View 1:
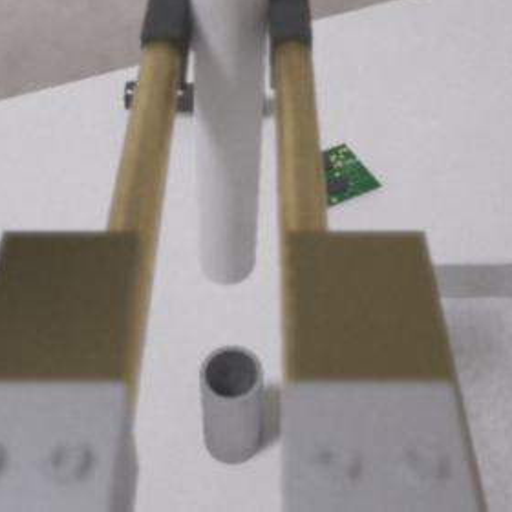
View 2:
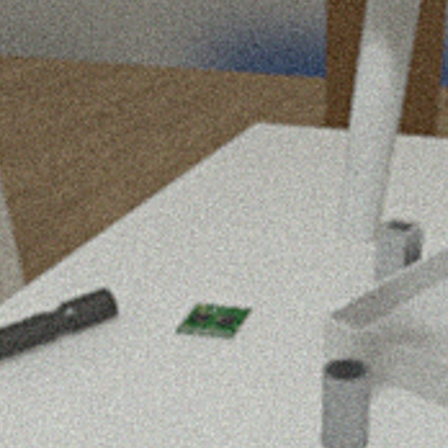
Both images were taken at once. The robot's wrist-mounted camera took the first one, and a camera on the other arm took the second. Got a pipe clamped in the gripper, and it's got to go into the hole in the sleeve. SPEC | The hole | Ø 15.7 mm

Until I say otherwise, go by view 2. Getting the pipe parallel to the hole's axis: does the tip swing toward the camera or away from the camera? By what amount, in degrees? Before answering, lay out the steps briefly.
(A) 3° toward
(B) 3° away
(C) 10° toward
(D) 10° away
If it were straight, the pipe would be seen about 70° from end-on
It's seen about 67° from end-on
Its back end leans 70 - 67 = 3° toward the camera, so its tip points away from the camera
So: A
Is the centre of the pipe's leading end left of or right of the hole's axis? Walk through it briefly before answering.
Tip at x=356, y=233, hole at x=346, y=369
Gap along the axis ≈ 54.1 mm
Pushed straight in, it lands at x=352, y=371
Its miss has a component of 5.7 px right
Scale that way ≈ 2.63 px/mm
Offset = 5.7 / 2.63 = 2.2 mm
So: right
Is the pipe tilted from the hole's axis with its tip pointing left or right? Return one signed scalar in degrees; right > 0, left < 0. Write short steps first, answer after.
Tip at x=356, y=233
50 mm back along its center line: x=381, y=77
If it were straight, that would be at x=361, y=73
The difference has a component of 19.9 px right
At about 3.32 px/mm, that's 19.9 / 3.32 = 6.0 mm
Its back end leans asin(6.0 / 50) = 7° that way, so its tip points left
So: -7
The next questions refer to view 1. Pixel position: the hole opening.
x=231, y=373
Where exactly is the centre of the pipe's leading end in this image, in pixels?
x=227, y=259
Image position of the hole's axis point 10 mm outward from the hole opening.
x=230, y=353
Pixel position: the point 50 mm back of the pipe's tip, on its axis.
x=228, y=130
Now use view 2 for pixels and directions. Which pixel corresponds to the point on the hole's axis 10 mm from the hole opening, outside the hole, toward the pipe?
x=347, y=346
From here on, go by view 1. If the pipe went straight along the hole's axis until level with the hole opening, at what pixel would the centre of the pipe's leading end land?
x=231, y=381
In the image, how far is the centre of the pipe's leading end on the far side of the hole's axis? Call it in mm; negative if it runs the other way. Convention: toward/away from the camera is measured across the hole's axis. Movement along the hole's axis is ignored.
-2.7
